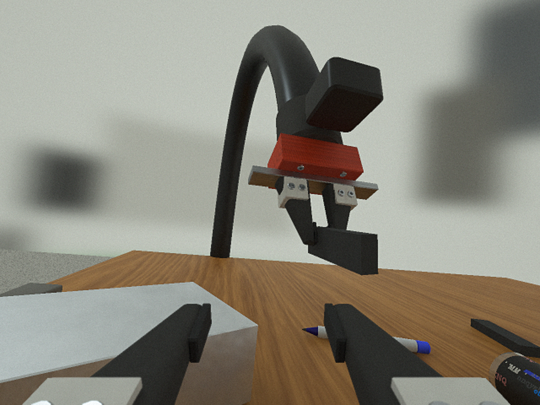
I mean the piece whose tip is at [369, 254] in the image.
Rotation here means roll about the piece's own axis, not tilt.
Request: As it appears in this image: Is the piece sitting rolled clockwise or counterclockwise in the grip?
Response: counterclockwise
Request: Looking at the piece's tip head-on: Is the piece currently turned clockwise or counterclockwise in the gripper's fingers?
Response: counterclockwise
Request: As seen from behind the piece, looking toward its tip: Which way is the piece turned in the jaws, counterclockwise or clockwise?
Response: clockwise
